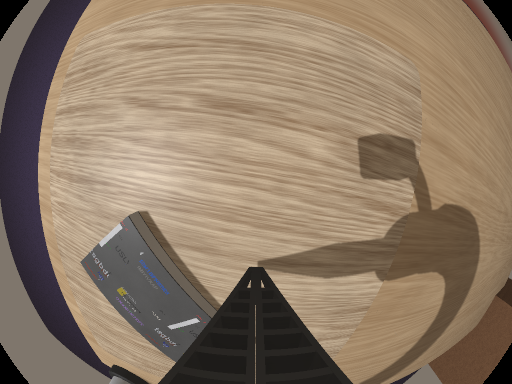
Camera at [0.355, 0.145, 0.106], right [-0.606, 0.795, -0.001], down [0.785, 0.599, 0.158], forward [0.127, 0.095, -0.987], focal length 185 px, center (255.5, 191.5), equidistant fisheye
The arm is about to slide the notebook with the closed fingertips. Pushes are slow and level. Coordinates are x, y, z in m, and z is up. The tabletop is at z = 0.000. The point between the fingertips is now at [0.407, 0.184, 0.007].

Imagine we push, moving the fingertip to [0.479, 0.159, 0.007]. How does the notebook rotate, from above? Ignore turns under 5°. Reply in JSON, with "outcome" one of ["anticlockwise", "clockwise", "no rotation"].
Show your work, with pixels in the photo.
The push goes from [256, 270] to [173, 307].
In the photo, it goes mostly left.
The center of mass is at [157, 310].
The push's line passes through the center of mass.
Pushing left, through the center of mass, slides it with almost no turn.
Answer: {"outcome": "no rotation"}
